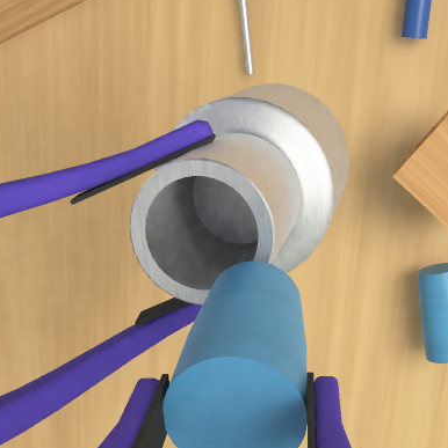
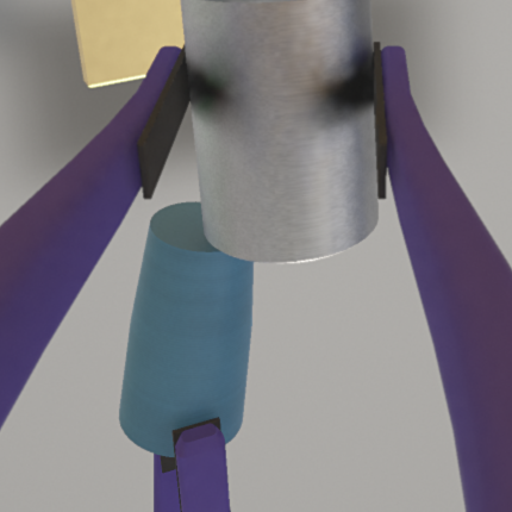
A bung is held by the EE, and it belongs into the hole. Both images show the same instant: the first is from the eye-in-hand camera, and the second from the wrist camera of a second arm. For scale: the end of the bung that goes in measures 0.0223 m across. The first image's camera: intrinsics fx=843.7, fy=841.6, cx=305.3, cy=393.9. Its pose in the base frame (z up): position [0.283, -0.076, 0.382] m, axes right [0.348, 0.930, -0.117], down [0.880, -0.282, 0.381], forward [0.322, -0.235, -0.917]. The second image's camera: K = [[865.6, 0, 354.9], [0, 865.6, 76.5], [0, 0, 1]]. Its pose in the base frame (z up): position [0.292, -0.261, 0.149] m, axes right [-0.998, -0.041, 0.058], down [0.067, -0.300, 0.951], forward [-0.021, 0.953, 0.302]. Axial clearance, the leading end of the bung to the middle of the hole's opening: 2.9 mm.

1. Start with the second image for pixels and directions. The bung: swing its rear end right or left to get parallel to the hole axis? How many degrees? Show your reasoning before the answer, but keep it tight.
Tip at [202, 225]
30 mm back along its center line: [187, 366]
If it were straight, that would be at [217, 369]
The difference has a component of 30.5 px left
At about 5.4 px/mm, that's 30.5 / 5.4 = 5.6 mm
Its rear end leans asin(5.6 / 30) = 11° that way, so its tip points right
So: 11 degrees right
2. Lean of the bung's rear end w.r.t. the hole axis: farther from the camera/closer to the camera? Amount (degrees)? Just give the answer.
2 degrees farther
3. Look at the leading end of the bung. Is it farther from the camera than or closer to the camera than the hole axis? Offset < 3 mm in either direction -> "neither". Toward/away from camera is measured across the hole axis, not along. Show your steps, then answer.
The second image: tip at [202, 225], hole at [291, 220]
The first image: tip at [255, 303], hole at [201, 234]
Let g be the gap along the axis, d the offset away from the second image's camera, and s the offset to the right in the second image
s ≈ -15.4 mm
In the second image it looks -0.5 mm out along the axis: 0.9 g - 0.44 d - 0.03 s = -0.5
In the first image it looks 1.8 mm out along the axis: 0.32 g - 0.82 d - 0.47 s = 1.8
Solving: g = 2.7 mm, d = 7.7 mm
So: farther
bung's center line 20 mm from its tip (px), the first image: [246, 353]
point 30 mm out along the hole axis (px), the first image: [160, 274]
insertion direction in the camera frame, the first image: [0.12, -0.40, 0.91]
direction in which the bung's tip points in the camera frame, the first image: [0.03, -0.55, 0.83]
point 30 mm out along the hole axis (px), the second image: [301, 370]
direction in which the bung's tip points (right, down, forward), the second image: [0.15, -0.94, -0.30]
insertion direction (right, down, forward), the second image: [-0.04, -0.95, -0.30]
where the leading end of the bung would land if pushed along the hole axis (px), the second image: [201, 210]
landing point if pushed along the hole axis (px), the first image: [257, 299]
